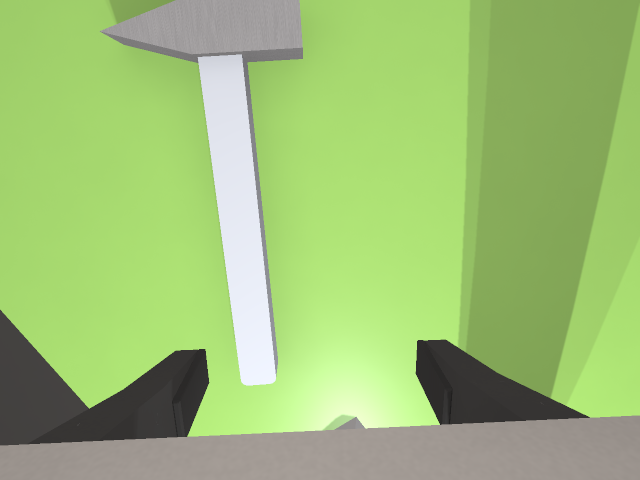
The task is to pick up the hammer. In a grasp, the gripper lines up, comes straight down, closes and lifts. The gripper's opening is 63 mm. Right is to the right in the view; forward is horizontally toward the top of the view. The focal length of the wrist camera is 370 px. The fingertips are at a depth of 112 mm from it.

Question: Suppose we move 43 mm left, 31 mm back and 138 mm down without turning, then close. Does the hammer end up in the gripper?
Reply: No.

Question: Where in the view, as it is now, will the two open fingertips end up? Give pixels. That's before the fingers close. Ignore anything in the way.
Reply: [199, 290] and [292, 286]

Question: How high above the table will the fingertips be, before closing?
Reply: 31 mm

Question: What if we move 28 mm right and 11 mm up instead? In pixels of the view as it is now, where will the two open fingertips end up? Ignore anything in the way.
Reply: [301, 386] and [527, 376]

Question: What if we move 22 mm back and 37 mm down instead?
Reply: [234, 362] and [387, 356]

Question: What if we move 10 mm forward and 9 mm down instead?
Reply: [212, 321] and [409, 313]

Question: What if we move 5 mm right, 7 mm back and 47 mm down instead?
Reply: [249, 315] and [395, 310]

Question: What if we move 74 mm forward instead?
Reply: [185, 103] and [434, 98]

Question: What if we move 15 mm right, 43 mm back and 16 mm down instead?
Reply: [269, 442] and [437, 434]

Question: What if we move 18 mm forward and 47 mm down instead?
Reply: [234, 261] and [386, 256]
